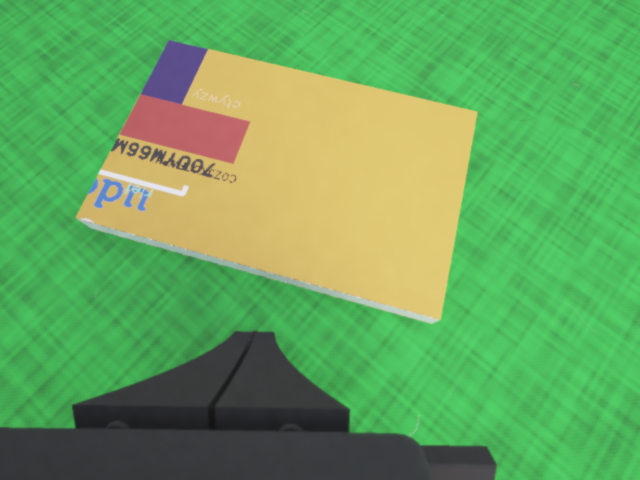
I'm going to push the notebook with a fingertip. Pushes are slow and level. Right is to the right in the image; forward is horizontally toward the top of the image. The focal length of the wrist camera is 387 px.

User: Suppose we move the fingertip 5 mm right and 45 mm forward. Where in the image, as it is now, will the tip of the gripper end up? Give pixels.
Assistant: (274, 220)

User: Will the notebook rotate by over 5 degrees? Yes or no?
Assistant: No
